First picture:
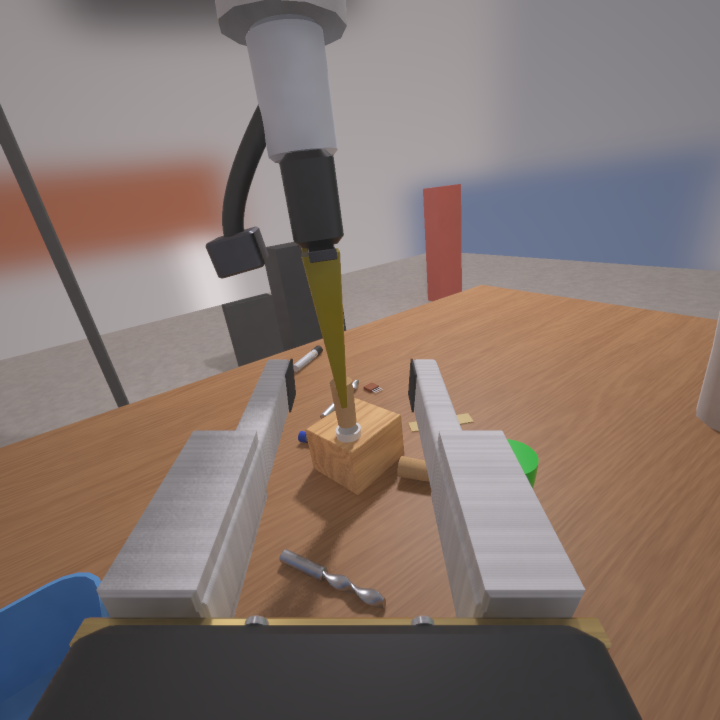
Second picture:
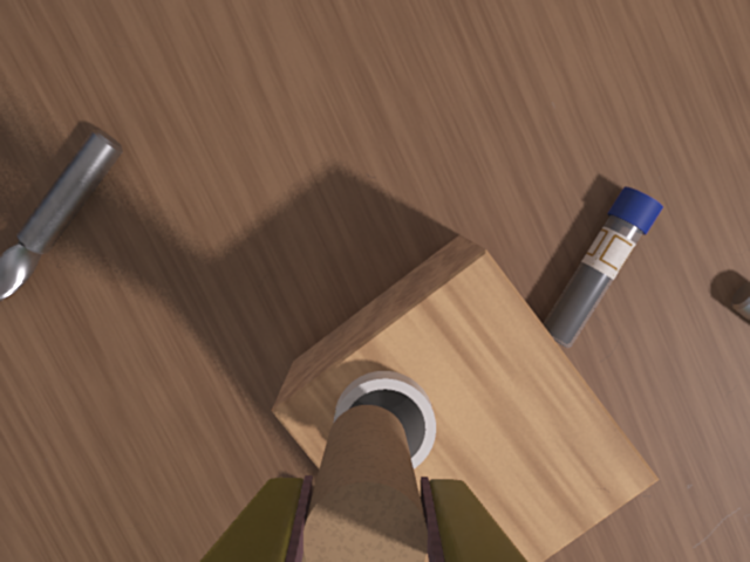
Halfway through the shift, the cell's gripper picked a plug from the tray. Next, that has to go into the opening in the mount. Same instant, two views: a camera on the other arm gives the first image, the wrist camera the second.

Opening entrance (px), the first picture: (348, 428)
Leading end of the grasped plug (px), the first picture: (347, 422)
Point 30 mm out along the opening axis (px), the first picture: (343, 399)
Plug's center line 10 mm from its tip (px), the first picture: (345, 413)
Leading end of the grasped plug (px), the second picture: (367, 442)
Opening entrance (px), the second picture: (384, 428)
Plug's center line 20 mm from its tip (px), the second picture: (366, 483)
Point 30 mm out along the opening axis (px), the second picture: (387, 487)
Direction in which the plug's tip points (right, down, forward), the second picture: [-0.01, -0.13, 0.99]
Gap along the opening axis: 0.9 cm
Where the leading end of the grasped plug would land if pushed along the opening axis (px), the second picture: (367, 428)
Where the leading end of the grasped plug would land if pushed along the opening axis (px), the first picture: (348, 431)

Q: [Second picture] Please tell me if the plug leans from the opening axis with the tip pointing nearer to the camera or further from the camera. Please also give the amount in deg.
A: 0°

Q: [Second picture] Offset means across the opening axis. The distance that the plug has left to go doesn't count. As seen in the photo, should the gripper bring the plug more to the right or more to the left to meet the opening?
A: It should bring it more to the right.

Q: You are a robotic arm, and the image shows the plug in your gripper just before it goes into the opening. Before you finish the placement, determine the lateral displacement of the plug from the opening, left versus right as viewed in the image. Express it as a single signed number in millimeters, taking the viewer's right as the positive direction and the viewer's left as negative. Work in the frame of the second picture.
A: -4 mm
